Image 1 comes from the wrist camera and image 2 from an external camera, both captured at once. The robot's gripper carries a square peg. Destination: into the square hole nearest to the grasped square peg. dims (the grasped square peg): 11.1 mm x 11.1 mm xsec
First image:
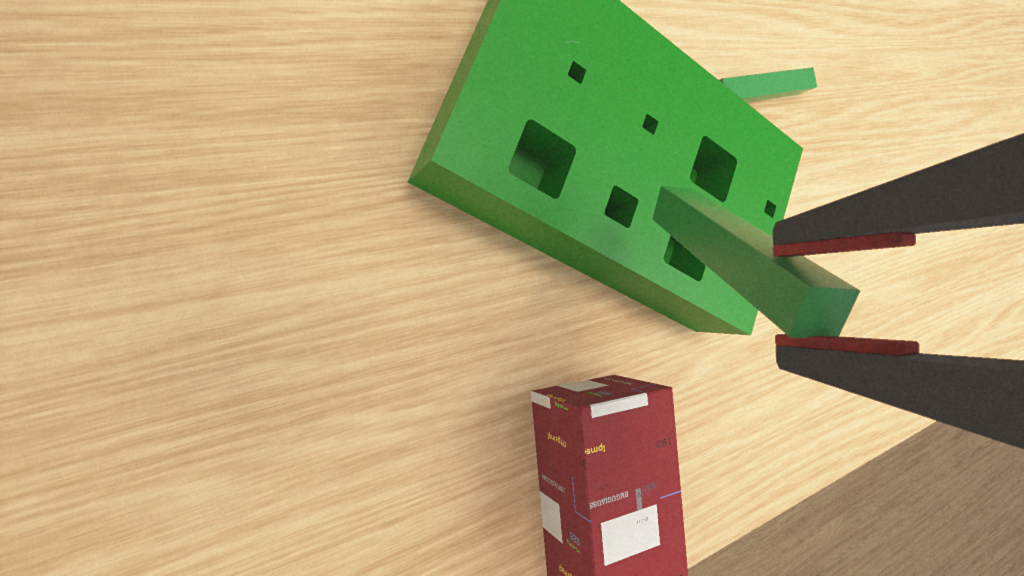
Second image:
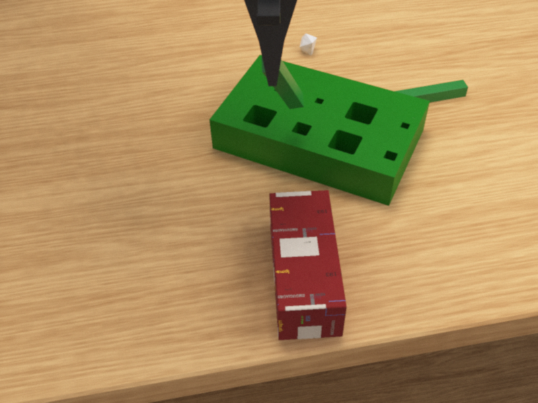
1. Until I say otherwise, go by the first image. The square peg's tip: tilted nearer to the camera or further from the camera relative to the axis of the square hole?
Further
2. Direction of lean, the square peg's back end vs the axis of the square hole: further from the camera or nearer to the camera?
Nearer
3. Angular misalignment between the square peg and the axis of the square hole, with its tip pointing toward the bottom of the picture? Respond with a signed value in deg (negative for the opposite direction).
-23
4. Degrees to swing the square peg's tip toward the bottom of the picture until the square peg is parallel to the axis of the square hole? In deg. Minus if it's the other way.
23
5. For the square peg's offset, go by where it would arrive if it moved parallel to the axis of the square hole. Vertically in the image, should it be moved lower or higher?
Higher
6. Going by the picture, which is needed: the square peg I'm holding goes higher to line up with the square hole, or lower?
higher
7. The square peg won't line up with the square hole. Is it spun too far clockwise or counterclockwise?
It's spun 24° too far counterclockwise.
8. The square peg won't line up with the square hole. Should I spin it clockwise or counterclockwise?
Spin it 24° clockwise.
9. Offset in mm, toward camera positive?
6 mm
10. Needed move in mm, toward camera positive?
-6 mm
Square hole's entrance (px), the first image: (621, 206)
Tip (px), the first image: (672, 204)
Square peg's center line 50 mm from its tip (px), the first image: (765, 271)
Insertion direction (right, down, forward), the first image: [-0.42, 0.03, 0.91]
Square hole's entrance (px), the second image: (301, 128)
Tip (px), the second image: (296, 101)
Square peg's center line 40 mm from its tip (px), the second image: (282, 80)
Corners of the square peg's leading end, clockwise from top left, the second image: (288, 95), (303, 92), (303, 107), (289, 109)
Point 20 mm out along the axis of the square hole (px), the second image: (302, 109)
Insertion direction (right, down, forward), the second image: [0.01, 0.65, 0.76]
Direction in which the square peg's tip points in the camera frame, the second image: [0.27, 0.20, 0.94]
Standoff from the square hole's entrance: 32 mm
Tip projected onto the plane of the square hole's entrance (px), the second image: (295, 133)
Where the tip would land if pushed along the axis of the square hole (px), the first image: (611, 219)
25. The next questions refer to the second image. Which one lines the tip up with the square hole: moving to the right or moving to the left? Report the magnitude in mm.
Right, 5 mm
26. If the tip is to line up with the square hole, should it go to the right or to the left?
Right
